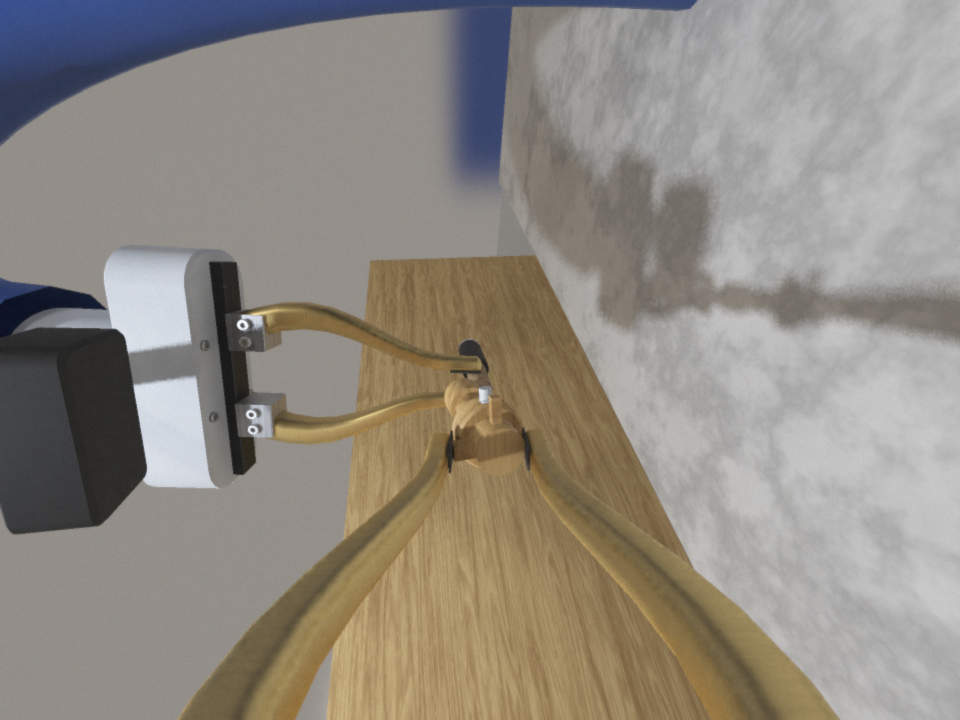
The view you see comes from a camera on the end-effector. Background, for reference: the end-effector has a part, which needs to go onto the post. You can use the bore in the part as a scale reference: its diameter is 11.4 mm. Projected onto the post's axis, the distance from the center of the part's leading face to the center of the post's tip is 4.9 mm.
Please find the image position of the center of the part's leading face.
x=462, y=395
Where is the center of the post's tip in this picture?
x=481, y=391
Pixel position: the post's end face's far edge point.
x=483, y=397
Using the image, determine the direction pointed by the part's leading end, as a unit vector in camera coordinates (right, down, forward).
[-0.26, -0.23, 0.94]
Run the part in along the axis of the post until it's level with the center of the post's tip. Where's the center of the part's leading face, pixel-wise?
x=462, y=392
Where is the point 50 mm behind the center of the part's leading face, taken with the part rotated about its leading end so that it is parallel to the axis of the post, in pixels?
x=470, y=446
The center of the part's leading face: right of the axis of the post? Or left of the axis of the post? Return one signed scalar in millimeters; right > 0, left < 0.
-9.2
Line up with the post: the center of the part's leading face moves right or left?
right
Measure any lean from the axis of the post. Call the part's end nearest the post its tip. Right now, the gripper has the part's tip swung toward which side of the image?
Left
